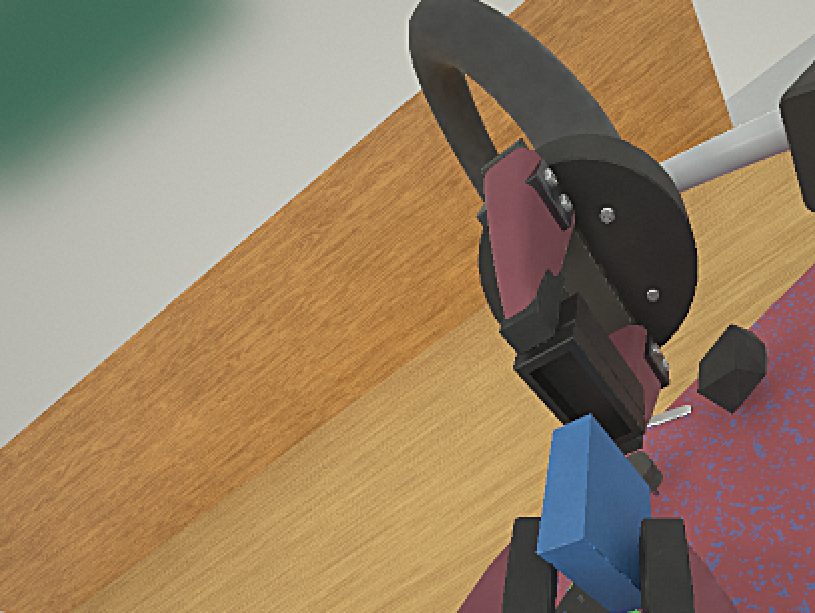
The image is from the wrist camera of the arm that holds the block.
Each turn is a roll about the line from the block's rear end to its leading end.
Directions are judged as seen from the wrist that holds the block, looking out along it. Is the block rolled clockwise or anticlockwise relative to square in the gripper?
anticlockwise

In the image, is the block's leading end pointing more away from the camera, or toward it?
away
